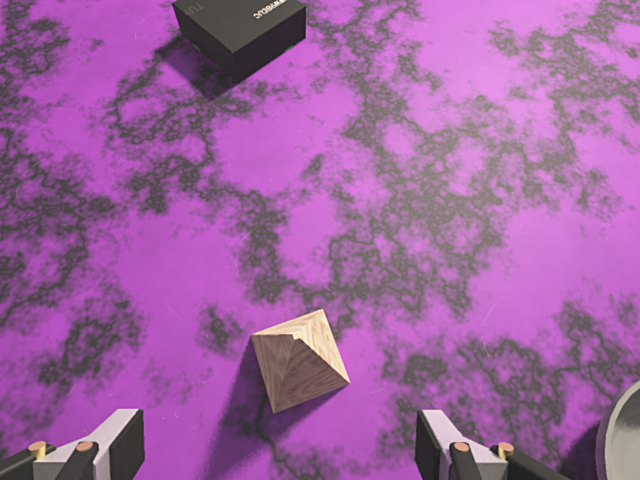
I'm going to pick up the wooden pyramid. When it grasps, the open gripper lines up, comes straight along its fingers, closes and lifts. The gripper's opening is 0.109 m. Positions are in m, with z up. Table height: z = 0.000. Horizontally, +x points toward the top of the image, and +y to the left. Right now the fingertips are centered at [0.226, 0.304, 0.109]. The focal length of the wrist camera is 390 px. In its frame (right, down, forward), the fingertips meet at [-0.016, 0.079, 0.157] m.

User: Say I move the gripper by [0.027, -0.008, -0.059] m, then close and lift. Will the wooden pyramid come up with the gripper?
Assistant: Yes.

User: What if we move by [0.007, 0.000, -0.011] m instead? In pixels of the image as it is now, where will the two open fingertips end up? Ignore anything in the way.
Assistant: [157, 414] and [407, 415]

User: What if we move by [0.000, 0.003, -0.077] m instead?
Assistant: [189, 426] and [377, 427]

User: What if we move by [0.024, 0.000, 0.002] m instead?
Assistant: [153, 371] and [411, 373]

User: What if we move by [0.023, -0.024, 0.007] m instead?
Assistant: [207, 371] and [471, 373]

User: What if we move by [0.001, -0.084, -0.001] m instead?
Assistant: [353, 432] and [614, 432]

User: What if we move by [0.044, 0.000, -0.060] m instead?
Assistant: [196, 345] and [382, 346]

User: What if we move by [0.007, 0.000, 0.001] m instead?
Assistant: [147, 416] and [414, 417]
